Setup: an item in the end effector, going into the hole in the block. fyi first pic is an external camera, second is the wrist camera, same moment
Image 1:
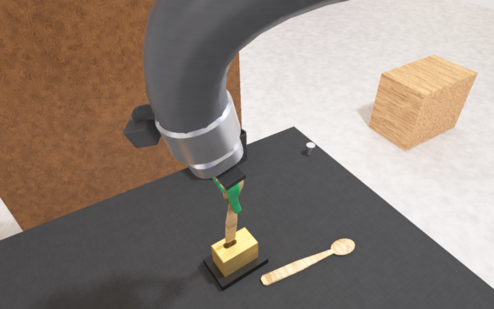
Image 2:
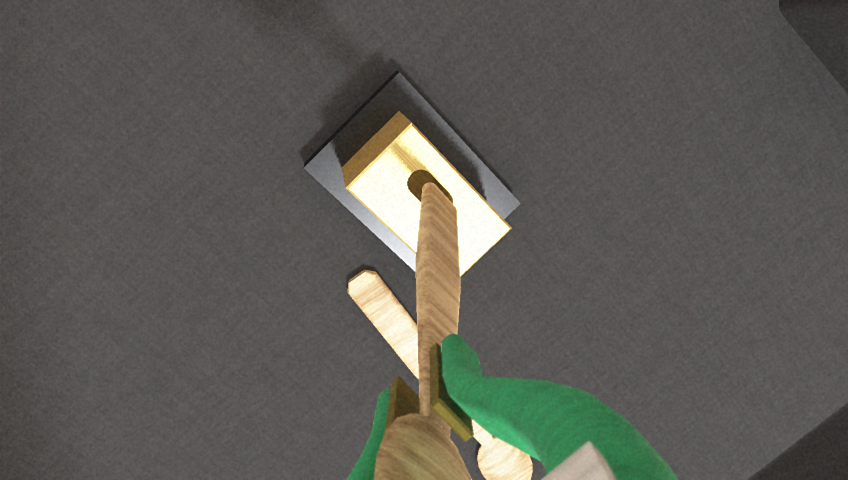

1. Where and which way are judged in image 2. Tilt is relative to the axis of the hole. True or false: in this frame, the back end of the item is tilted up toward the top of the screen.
False

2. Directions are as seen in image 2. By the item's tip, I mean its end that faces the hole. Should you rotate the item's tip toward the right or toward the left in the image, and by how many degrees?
Toward the left, 12°

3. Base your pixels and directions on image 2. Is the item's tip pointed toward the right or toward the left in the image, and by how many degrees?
Toward the right, 12°

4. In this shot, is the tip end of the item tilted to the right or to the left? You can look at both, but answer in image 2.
It's tilted to the right.

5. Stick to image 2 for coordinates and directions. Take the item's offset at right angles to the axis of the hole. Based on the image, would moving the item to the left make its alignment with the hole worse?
No
